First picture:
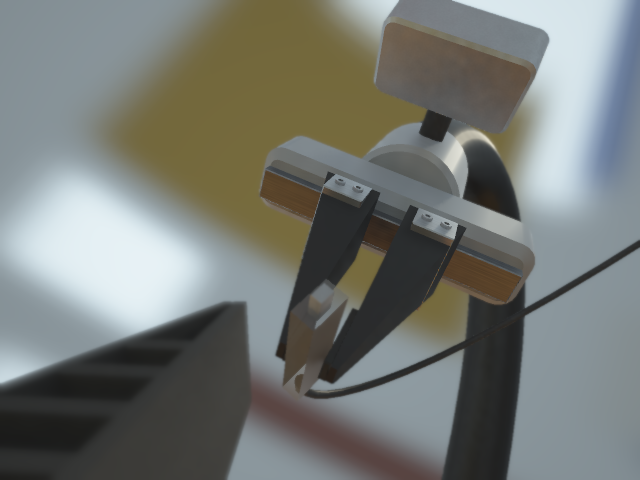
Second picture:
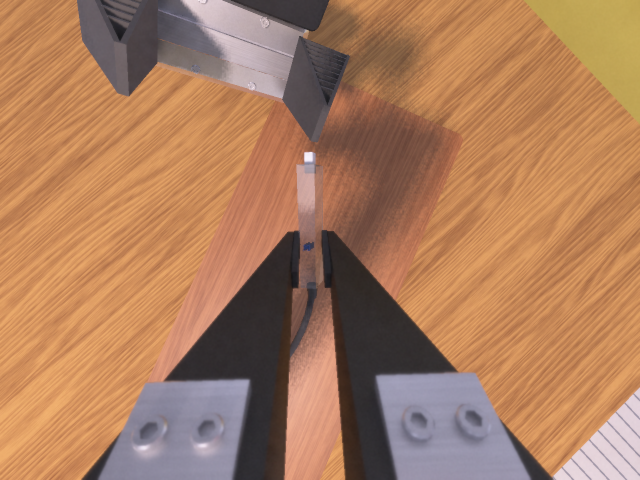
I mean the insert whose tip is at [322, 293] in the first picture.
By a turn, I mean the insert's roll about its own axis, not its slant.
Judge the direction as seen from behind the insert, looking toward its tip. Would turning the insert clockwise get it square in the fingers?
Yes
